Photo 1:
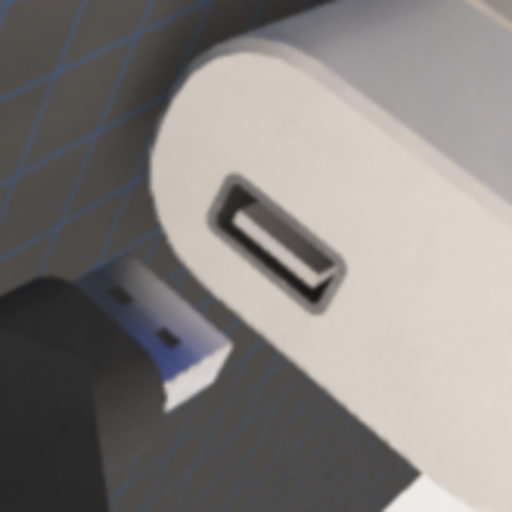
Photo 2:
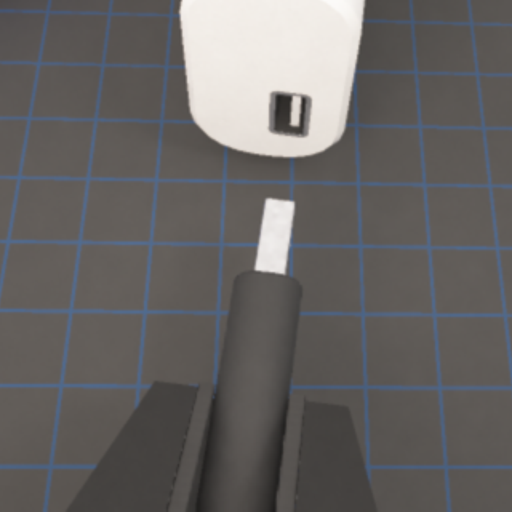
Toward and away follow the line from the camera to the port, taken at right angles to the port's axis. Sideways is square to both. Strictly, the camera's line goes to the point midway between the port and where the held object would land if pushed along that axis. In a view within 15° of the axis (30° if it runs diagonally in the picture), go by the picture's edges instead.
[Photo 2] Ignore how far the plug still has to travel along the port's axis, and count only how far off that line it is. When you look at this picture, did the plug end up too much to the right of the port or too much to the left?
right
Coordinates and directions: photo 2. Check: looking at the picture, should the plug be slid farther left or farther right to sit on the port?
Farther left
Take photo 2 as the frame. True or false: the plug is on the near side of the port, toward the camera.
True
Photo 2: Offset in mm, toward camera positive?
0.7 mm
